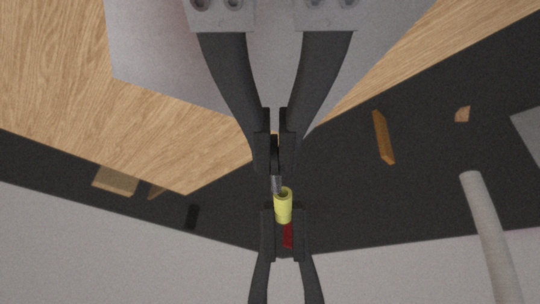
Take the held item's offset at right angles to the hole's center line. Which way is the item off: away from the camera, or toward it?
away

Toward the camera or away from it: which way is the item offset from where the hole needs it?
Away

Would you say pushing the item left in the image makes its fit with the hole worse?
Yes

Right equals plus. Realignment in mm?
3.5 mm

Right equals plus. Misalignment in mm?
-3.5 mm
